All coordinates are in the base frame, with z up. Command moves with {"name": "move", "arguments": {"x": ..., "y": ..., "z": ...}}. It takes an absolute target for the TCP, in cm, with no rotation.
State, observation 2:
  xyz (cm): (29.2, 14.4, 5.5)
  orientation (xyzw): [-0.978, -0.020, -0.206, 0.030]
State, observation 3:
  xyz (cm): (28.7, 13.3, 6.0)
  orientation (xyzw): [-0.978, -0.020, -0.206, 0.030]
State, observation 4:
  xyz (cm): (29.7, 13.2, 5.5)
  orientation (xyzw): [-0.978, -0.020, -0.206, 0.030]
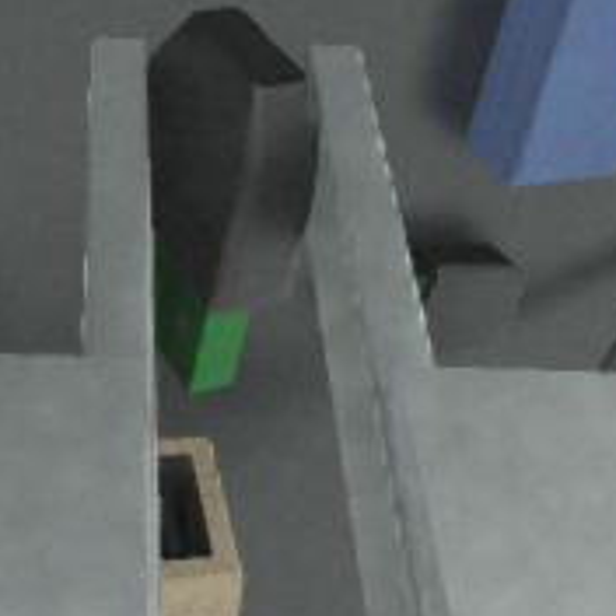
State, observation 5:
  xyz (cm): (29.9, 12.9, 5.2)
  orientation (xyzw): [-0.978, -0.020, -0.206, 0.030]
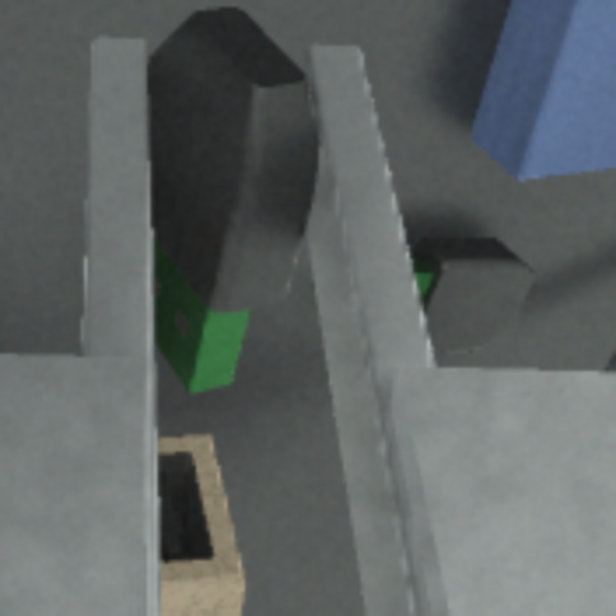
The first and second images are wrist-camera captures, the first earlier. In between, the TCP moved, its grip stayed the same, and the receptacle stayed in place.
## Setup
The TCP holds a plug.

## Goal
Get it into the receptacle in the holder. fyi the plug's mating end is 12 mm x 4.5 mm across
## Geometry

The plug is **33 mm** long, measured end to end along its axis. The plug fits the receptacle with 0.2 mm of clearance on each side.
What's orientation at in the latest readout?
[-0.978, -0.020, -0.206, 0.030]
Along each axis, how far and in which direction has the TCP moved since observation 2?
(0.7, -1.5, -0.3)
